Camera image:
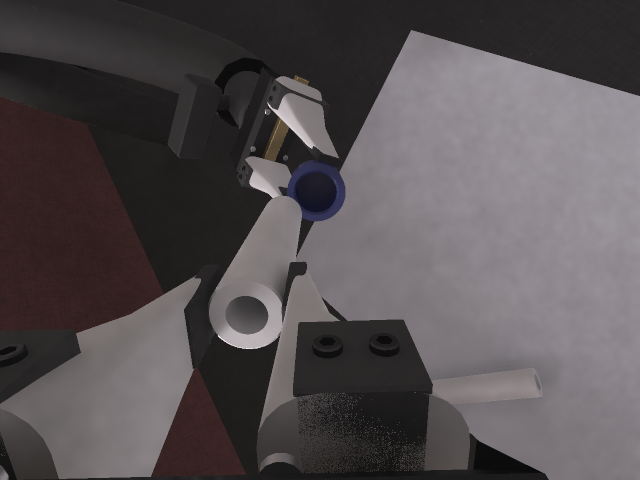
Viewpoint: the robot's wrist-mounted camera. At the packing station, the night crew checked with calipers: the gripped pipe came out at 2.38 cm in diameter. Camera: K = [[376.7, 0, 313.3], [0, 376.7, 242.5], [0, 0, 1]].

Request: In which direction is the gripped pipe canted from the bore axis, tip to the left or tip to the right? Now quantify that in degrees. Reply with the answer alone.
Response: 0 deg
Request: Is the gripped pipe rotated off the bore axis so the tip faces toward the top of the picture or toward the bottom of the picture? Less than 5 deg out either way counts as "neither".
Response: neither
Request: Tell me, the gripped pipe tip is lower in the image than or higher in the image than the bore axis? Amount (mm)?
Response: lower, 11 mm
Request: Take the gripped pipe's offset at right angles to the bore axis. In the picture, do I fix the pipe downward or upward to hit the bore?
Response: Fix it upward in the picture.
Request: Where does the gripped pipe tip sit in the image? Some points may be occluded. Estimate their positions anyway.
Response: (283, 214)
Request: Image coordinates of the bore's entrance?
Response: (316, 192)
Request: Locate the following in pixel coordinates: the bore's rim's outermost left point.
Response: (295, 192)
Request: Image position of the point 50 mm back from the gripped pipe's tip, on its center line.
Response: (274, 237)
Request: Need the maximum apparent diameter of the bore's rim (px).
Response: 41 px
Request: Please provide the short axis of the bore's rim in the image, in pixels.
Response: 40 px
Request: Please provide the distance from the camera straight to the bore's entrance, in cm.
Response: 24.9 cm
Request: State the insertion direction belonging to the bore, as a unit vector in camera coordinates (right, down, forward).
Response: [0.00, -0.30, 0.95]
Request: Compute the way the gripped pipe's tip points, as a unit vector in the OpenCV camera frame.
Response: [0.00, -0.30, 0.95]
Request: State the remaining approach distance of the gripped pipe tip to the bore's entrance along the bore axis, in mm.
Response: Hard to tell from nearly end-on: about 9 to 35 mm. A look from the side would help.
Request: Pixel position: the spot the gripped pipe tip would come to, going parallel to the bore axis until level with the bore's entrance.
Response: (284, 209)
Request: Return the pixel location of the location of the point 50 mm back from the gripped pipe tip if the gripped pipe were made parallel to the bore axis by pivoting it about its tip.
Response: (274, 237)
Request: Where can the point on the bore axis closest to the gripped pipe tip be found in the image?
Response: (316, 196)
